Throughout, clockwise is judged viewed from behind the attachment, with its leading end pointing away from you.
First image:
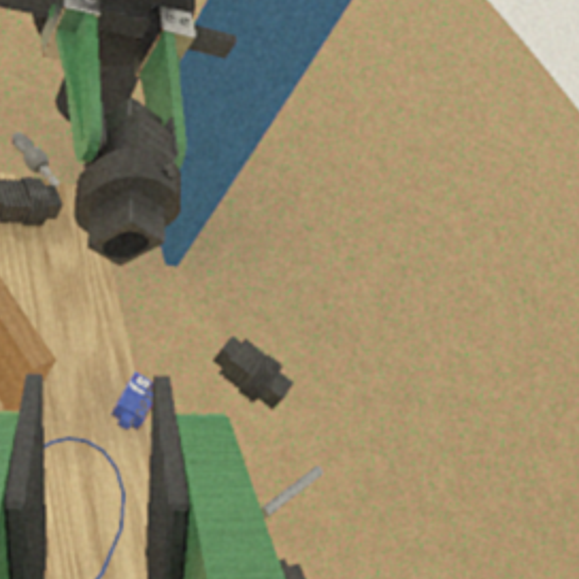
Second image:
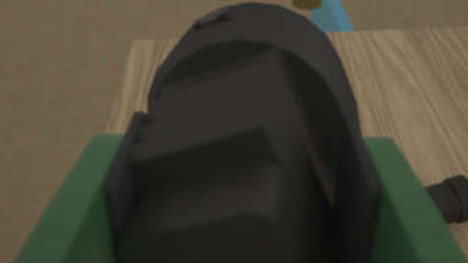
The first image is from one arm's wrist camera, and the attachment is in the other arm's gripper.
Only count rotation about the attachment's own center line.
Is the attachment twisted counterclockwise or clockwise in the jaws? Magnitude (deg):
23 deg counterclockwise
